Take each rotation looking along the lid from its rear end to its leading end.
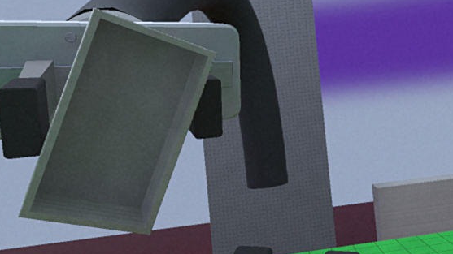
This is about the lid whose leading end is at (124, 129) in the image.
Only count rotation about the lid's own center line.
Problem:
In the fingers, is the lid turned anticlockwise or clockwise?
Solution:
Anticlockwise

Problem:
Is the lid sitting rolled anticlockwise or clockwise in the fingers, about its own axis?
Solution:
Anticlockwise
